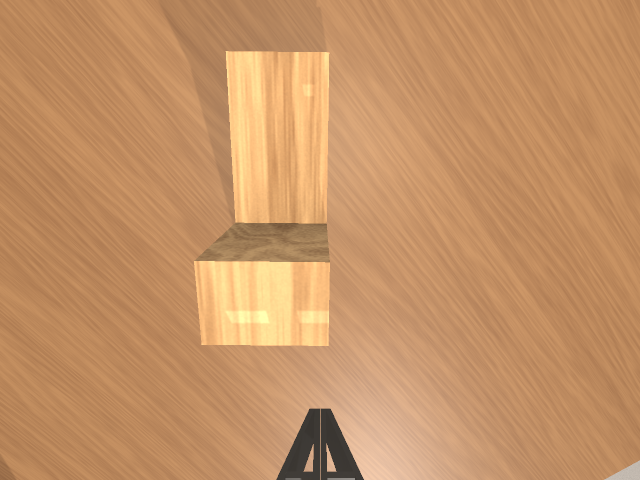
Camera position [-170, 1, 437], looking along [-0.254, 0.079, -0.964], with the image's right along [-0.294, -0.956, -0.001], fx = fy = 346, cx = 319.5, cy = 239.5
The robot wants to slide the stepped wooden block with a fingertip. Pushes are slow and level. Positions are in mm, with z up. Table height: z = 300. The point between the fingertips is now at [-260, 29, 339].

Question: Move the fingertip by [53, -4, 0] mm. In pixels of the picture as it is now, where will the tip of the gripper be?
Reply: [282, 285]

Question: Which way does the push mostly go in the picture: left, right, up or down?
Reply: up

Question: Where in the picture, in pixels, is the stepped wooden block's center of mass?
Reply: [278, 222]

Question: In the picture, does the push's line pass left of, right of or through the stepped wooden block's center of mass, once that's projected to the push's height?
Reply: Through it

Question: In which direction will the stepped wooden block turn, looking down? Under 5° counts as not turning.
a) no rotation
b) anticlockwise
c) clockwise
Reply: a

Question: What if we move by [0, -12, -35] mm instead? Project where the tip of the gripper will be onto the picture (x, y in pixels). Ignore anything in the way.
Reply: [346, 355]

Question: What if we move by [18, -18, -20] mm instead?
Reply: [350, 334]

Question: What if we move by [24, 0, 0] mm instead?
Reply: [299, 367]
